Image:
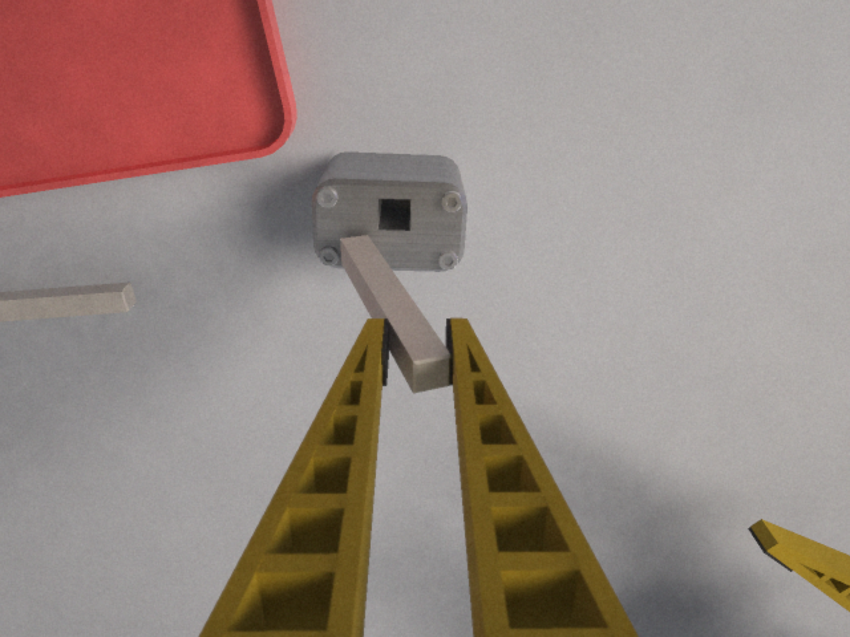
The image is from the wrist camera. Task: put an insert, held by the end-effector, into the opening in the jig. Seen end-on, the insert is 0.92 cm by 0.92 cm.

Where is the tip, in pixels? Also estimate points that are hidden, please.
(354, 249)
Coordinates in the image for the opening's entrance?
(394, 215)
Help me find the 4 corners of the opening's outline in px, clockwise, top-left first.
(378, 199), (410, 200), (409, 231), (378, 229)
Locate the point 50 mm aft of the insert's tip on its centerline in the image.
(400, 323)
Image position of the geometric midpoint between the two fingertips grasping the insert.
(417, 334)
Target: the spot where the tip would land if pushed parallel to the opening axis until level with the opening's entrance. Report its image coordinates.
(355, 245)
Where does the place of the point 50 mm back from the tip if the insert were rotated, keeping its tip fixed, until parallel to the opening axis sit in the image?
(337, 319)
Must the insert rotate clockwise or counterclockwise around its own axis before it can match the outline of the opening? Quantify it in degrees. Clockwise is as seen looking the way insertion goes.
Clockwise, 2°
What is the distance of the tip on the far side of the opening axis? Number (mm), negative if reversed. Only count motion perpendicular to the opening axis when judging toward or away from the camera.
12.8
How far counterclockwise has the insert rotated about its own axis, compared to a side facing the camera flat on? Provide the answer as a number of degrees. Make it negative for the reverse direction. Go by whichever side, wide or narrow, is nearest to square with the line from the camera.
-26
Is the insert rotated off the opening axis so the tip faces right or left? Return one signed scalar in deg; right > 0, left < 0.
-19
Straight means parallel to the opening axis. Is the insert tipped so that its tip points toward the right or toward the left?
Its tip points toward the left.
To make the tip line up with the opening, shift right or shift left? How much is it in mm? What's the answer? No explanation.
Right, 10.9 mm
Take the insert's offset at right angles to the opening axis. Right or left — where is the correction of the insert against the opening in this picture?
Right
